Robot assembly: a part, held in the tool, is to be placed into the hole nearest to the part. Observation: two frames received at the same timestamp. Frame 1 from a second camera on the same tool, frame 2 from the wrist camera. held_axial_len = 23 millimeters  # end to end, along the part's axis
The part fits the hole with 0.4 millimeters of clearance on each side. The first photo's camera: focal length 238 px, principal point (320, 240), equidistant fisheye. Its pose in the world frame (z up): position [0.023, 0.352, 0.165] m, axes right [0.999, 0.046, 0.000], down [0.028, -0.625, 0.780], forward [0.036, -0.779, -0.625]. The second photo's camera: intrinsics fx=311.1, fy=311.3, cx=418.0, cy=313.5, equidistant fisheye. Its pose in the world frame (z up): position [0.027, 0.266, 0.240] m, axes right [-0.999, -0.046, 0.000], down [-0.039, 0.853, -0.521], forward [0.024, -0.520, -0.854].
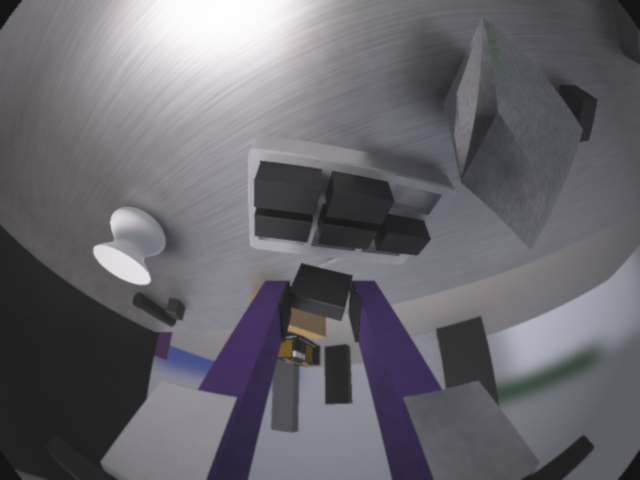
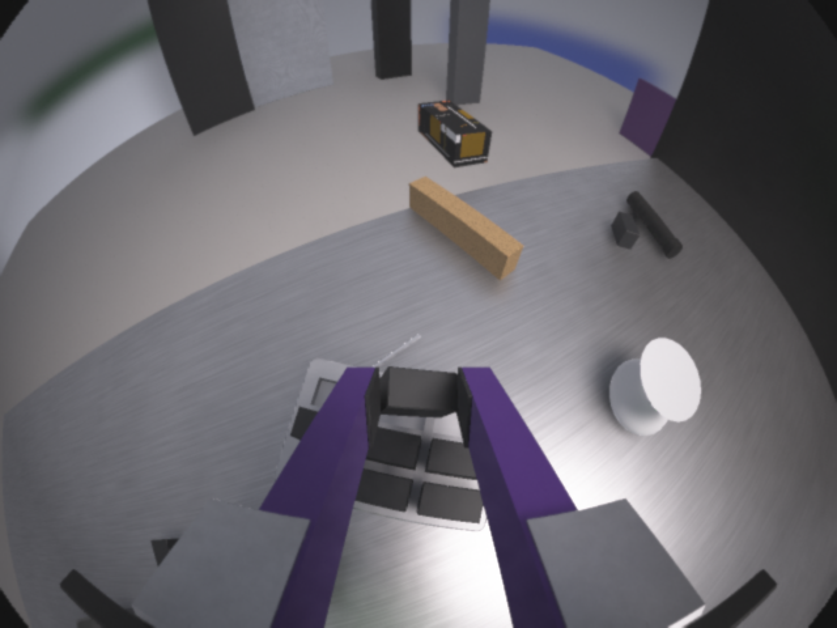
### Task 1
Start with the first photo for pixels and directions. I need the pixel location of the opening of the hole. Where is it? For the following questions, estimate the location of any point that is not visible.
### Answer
(336, 240)
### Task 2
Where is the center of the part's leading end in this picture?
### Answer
(326, 276)
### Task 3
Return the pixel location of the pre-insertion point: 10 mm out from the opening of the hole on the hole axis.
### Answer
(336, 252)
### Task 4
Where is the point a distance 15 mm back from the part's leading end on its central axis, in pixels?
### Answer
(319, 297)
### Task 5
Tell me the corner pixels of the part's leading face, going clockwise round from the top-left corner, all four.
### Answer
(302, 263), (352, 275), (348, 289), (303, 278)
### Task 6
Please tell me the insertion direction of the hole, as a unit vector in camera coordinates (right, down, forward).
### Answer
[0.00, -0.78, 0.63]
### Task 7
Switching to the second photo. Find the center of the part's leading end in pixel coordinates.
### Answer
(410, 399)
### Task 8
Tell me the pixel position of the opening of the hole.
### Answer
(399, 410)
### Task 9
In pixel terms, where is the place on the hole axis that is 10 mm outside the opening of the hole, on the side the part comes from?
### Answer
(398, 406)
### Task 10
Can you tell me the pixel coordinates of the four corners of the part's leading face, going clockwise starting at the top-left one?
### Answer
(380, 380), (439, 385), (439, 416), (379, 413)
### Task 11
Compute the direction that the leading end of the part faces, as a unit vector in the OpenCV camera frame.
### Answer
[-0.28, 0.43, 0.85]
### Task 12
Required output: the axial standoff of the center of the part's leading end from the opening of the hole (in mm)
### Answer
29
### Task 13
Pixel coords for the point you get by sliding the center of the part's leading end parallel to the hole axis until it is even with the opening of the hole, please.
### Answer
(411, 412)
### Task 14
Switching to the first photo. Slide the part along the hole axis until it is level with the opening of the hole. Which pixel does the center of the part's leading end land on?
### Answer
(325, 239)
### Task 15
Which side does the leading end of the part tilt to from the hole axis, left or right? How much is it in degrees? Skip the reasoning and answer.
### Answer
16° right
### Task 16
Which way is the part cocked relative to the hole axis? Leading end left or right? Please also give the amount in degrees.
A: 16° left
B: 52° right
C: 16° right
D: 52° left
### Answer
C
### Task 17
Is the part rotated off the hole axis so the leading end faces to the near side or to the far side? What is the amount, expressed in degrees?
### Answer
5° to the far side
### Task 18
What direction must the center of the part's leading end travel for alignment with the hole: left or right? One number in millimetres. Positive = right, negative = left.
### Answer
7
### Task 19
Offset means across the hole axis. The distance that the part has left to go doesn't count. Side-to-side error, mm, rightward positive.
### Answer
-7 mm
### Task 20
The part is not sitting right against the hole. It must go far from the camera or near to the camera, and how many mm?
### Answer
Far from the camera, by 2 mm.
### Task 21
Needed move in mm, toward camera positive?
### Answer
-2 mm
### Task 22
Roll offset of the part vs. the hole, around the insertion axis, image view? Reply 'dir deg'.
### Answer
ccw 11
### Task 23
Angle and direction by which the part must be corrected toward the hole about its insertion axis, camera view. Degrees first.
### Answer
11° clockwise
